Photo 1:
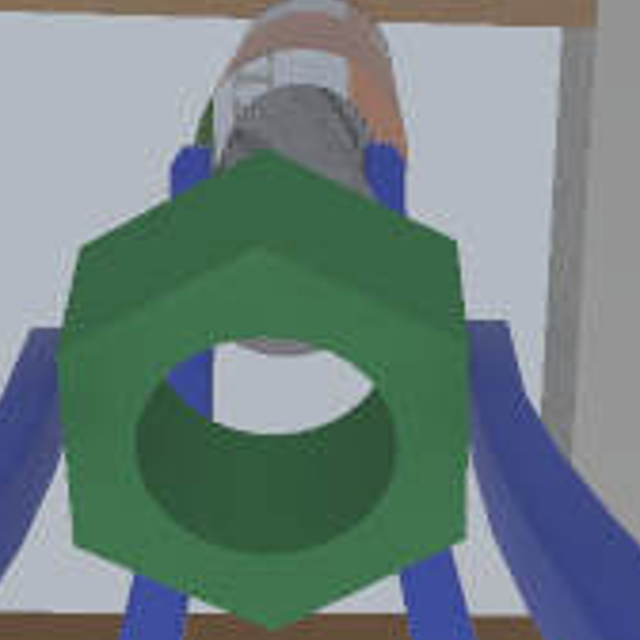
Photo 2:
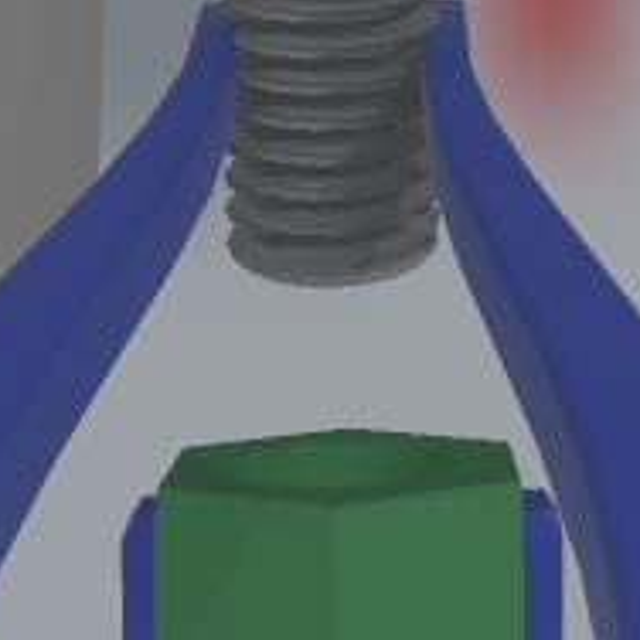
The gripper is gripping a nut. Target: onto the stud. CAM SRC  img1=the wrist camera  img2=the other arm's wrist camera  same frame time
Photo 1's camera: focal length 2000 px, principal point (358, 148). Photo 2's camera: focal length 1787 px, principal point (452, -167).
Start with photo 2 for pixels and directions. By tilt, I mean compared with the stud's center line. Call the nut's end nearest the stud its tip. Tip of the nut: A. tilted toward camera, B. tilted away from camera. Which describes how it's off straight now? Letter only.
B

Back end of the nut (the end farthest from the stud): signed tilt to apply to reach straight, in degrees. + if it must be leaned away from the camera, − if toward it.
18°

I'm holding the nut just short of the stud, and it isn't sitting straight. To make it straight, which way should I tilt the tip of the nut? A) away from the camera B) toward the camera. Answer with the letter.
B

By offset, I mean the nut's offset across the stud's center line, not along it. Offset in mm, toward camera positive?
2.3 mm
